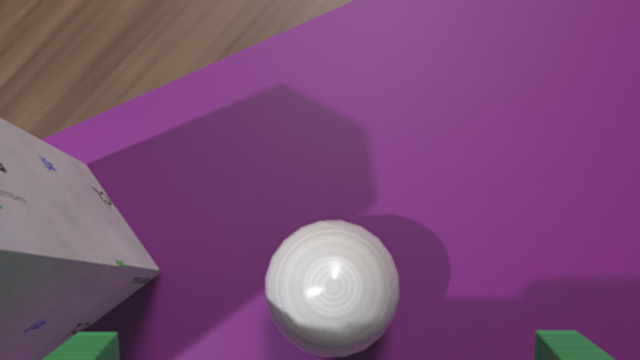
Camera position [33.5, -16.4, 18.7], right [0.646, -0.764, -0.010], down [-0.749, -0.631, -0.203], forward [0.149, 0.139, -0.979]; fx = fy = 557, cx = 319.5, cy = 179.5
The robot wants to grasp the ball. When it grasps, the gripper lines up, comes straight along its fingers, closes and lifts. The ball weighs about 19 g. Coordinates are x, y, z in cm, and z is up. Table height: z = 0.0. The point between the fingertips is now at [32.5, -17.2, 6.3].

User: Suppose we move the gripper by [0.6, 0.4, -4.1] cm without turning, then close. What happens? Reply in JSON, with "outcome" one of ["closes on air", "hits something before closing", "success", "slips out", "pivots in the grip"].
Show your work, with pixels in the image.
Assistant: Open fingertips: [174, 314] and [482, 313]
Their height above the table: 2.2 cm
Way in: clear.
The fingers overlap it by 1.5 cm from their tips.
Width at the pads: 3.7 cm
Once gripped, the pads press on it about 10° from head-on.
Weight: about 19 g
Center of mass: [332, 287]
The pads can hold that.
Answer: {"outcome": "success"}

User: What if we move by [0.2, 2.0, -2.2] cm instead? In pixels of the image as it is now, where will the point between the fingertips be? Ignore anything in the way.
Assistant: [272, 288]
